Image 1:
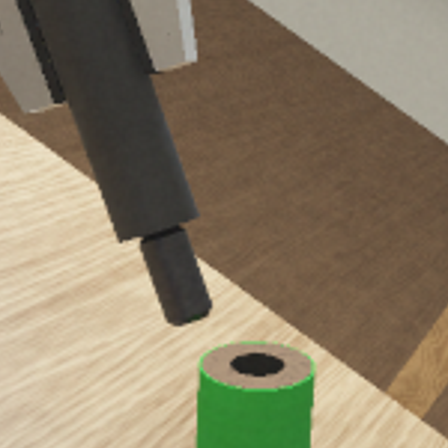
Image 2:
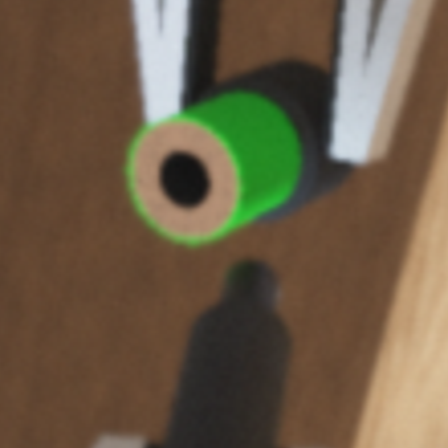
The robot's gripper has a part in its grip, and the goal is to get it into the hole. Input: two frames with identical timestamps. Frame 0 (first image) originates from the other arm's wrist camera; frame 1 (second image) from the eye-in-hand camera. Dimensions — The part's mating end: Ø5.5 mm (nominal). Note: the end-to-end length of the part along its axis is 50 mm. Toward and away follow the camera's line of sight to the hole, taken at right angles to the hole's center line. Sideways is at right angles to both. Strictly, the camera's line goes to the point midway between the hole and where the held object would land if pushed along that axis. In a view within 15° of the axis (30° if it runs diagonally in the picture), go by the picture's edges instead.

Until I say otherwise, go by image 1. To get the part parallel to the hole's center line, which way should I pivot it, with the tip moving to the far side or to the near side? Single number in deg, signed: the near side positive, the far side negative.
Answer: -16
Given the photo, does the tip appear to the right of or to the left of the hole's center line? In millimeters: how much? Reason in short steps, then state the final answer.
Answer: Tip at [192, 320], hole at [257, 364]
Gap along the axis ≈ 1.0 mm
Pushed straight in, it lands at [192, 328]
Its miss has a component of 66.9 px left
Scale that way ≈ 9.2 px/mm
Offset = 66.9 / 9.2 = 7.3 mm
Final answer: left, 7.3 mm
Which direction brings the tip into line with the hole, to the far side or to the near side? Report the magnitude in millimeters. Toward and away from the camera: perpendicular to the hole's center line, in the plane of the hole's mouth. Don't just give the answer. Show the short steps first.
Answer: Image 1: tip at [192, 320], hole at [257, 364]
Image 2: tip at [253, 279], hole at [184, 179]
Let g be the gap along the axis, d the offset away from image 1's camera, and s the offset to the right in image 1
s ≈ -7.3 mm
In image 1 it looks 4.7 mm out along the axis: 0.9 g + 0.43 d + 0.01 s = 4.7
In image 2 it looks 11.4 mm across the axis (down is positive): 0.92 d - 0.39 s = 11.4
Solving: g = 0.9 mm, d = 9.3 mm
Final answer: near side, 9.3 mm
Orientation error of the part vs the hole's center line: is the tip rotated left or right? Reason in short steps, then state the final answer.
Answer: Tip at [192, 320]
30 mm back along its center line: [101, 67]
If it were straight, that would be at [200, 61]
The difference has a component of 103.9 px left
At about 9.61 px/mm, that's 103.9 / 9.61 = 10.8 mm
Its back end leans asin(10.8 / 30) = 21° that way, so its tip points right
Final answer: right
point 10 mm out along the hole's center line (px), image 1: [262, 279]
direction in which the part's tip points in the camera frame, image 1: [0.30, 0.94, 0.15]
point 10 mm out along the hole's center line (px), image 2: [126, 205]
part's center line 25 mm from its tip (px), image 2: [222, 436]
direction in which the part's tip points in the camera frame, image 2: [-0.03, -0.49, 0.87]
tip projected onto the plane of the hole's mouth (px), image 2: [258, 276]
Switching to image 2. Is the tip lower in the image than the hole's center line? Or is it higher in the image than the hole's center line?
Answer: lower
